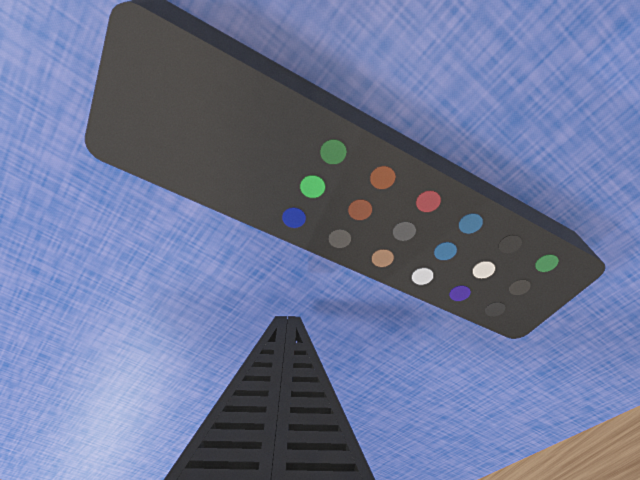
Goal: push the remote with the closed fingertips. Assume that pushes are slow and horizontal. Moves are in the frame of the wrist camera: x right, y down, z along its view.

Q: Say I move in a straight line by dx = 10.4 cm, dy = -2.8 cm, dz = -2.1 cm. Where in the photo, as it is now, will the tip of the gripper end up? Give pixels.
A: (589, 253)

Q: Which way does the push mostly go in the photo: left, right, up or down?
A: right

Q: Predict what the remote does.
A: It slides, and turns counterclockwise by about 25° (seen from above).

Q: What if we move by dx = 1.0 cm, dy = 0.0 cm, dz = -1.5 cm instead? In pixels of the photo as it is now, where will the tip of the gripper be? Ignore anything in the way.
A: (313, 331)

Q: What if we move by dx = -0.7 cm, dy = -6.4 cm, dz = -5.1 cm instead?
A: (245, 119)
